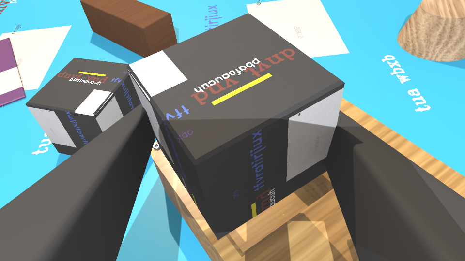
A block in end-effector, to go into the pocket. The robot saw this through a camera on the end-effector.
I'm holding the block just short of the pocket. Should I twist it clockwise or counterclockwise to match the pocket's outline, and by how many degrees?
Counterclockwise, 3 degrees.
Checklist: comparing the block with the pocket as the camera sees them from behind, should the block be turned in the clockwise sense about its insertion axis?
No
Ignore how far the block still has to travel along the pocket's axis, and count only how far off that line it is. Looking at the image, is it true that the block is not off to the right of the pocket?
Yes
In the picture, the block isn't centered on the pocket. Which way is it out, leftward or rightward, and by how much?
Leftward, 6.2 mm
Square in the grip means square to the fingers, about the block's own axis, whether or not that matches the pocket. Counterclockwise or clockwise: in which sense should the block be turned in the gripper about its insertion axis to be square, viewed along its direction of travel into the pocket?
Clockwise
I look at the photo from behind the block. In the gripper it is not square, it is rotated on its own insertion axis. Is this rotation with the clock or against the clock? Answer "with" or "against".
against
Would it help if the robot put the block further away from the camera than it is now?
Yes
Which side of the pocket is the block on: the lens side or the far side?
the lens side
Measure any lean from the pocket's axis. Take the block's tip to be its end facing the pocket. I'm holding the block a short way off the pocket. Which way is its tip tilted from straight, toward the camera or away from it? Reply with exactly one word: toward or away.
away
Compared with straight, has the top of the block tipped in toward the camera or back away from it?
It has tipped 4 degrees in toward the camera.
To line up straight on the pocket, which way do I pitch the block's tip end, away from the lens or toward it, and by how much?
Toward the lens, 4°
